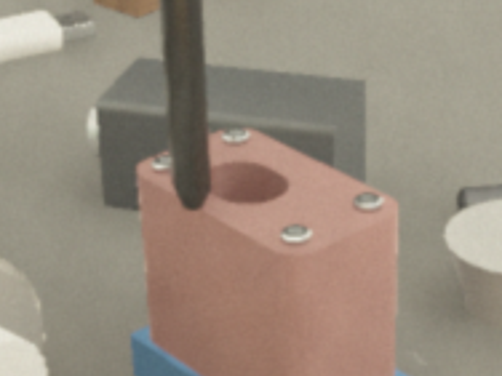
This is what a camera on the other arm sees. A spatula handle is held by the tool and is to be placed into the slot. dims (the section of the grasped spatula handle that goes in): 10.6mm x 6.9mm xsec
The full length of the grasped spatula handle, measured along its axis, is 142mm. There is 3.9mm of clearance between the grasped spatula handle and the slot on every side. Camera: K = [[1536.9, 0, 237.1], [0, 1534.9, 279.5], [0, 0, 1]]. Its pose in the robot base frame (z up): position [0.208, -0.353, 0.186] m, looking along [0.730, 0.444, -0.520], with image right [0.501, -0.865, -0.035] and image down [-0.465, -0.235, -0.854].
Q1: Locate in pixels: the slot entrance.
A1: (243, 182)
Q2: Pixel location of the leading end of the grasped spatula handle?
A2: (192, 202)
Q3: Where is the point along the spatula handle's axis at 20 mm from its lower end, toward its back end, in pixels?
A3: (186, 104)
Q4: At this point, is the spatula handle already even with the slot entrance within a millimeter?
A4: yes
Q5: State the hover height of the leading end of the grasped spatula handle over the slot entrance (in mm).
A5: 0
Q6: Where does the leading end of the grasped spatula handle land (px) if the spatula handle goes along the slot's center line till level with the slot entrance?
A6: (192, 203)
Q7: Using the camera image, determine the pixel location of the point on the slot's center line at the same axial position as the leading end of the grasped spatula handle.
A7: (243, 181)
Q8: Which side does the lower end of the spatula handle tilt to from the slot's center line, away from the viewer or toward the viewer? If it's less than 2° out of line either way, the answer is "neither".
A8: neither
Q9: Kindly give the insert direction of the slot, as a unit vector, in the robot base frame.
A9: [0.00, 0.00, -1.00]
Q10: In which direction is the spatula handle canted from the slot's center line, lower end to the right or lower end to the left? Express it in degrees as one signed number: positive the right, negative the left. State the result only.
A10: 0
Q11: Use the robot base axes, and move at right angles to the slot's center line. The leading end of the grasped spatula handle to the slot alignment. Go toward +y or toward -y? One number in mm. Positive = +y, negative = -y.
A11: -5
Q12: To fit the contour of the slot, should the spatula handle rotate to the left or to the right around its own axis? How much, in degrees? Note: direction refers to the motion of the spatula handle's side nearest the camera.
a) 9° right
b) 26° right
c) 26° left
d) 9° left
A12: b
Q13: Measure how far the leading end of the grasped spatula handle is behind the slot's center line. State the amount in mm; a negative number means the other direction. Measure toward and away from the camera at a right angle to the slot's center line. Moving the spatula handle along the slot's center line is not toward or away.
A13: -7
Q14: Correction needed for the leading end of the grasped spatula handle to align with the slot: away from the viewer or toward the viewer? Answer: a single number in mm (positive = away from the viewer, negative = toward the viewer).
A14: 7
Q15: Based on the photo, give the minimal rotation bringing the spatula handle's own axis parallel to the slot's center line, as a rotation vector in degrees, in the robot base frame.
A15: [0, 0, 0]
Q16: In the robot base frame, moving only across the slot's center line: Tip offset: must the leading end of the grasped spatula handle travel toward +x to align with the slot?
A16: yes
